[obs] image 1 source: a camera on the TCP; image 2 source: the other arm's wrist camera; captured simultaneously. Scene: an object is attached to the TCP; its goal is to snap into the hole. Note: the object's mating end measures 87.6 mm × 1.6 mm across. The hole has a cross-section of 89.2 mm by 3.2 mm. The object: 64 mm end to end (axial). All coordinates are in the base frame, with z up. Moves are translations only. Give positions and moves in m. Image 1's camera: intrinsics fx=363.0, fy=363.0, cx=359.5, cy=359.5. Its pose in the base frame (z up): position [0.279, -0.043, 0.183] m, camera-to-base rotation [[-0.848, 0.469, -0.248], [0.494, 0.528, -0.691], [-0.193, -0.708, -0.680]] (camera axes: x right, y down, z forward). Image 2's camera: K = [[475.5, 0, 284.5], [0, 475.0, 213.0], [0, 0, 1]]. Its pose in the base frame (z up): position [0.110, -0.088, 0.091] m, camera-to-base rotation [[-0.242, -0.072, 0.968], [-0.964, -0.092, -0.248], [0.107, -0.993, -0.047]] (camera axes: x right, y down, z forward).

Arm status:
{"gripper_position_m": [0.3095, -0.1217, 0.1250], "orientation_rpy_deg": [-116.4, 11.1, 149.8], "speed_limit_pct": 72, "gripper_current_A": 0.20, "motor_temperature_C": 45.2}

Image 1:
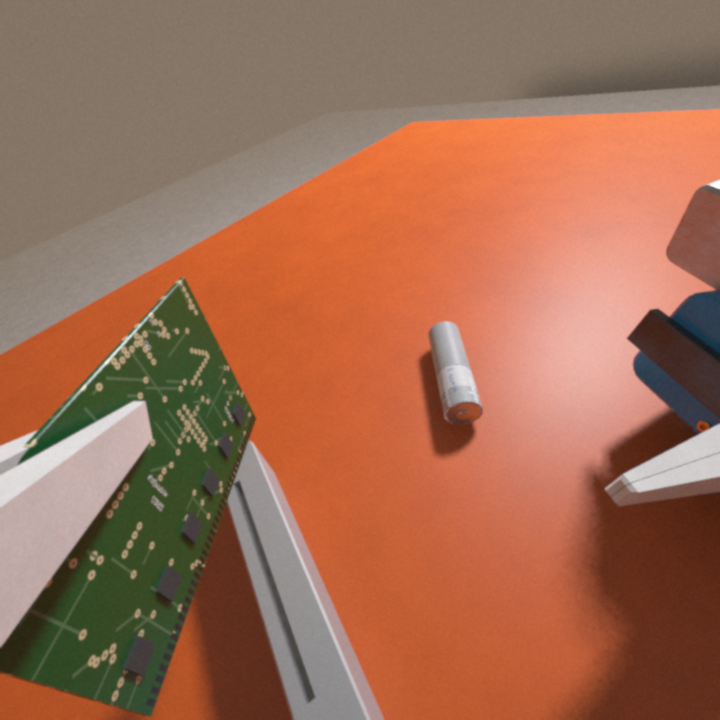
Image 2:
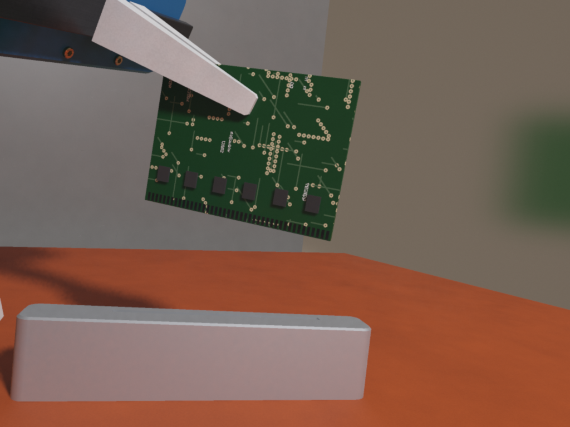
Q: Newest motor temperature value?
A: 45.2 C
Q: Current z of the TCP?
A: 0.1250
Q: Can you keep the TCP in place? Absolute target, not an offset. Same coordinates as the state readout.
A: [0.3095, -0.1217, 0.1250]
